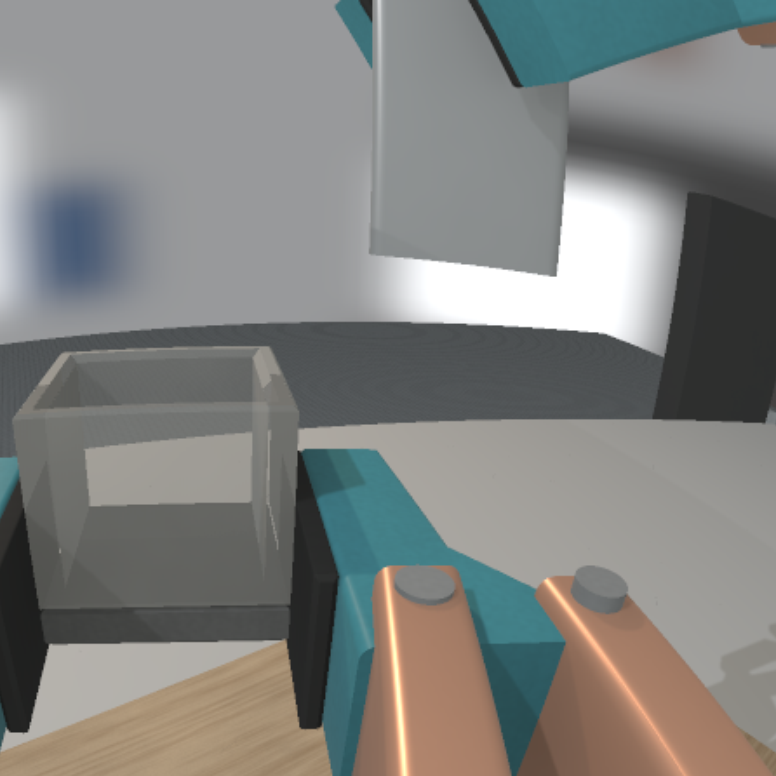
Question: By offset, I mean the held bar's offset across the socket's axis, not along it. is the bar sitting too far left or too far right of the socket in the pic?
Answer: too far right

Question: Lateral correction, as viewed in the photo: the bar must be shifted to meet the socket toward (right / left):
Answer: Left

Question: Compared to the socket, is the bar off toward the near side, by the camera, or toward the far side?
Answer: Toward the far side, 12.7 mm.

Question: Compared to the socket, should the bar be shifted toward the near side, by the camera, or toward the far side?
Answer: Toward the near side, 12.7 mm.

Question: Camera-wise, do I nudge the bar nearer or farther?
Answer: nearer
